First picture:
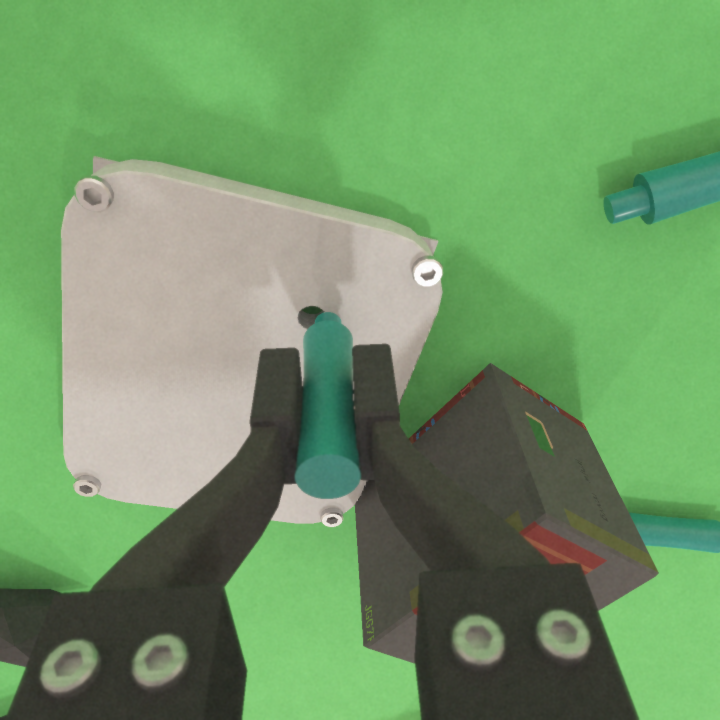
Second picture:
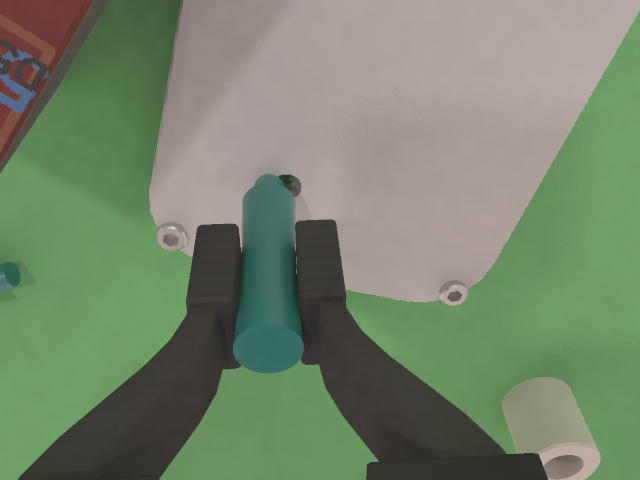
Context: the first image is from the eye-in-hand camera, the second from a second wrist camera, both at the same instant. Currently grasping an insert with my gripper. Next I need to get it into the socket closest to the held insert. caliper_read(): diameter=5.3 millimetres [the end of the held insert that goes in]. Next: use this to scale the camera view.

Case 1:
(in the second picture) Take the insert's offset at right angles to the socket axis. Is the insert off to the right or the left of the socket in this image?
The left
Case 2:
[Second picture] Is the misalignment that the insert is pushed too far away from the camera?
No
